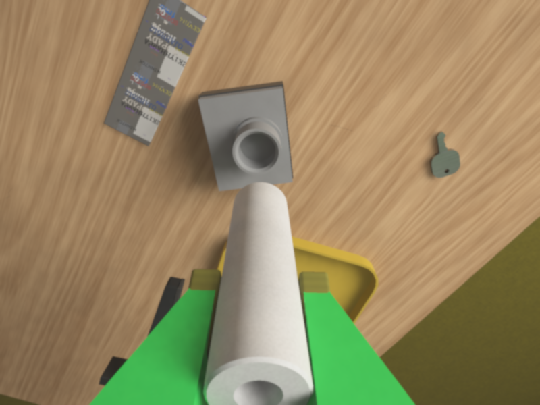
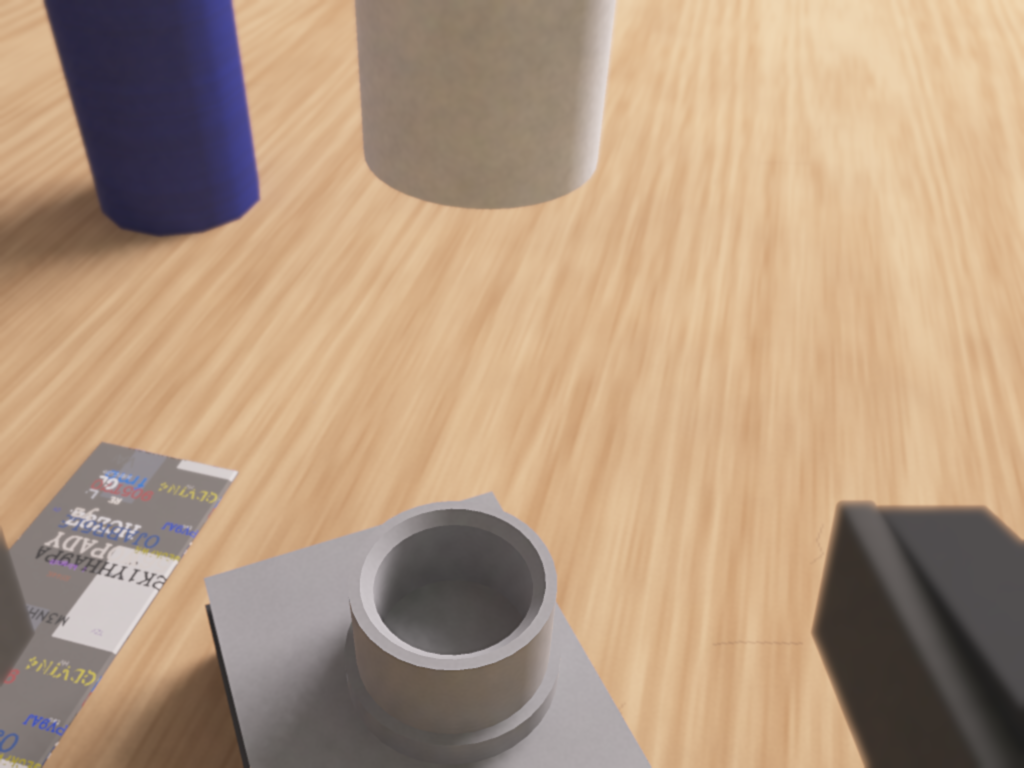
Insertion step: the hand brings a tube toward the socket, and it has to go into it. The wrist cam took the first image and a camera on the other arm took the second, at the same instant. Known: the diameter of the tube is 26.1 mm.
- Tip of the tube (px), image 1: (260, 206)
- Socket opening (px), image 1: (257, 152)
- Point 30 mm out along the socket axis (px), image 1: (255, 169)
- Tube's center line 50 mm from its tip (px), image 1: (259, 276)
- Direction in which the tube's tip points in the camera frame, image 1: [-0.03, -0.46, 0.89]
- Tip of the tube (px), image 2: (481, 150)
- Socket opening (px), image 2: (453, 578)
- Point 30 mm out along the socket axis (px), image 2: (453, 447)
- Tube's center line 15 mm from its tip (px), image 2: (485, 14)
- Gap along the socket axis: 75.6 mm
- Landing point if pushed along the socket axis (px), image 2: (473, 575)
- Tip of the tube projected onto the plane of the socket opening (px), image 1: (261, 152)
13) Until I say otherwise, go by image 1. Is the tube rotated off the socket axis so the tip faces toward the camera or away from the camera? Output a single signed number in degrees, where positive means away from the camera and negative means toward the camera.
0
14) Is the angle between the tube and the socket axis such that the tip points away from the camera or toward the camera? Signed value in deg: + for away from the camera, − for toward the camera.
0
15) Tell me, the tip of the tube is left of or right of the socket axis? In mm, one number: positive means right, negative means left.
+3.3
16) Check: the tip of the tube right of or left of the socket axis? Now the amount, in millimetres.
Right, 3.3 mm
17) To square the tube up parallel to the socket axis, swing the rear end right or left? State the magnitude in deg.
Left, 1°
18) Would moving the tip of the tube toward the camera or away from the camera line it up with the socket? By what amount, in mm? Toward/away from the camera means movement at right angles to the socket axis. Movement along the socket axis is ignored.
0.0 mm
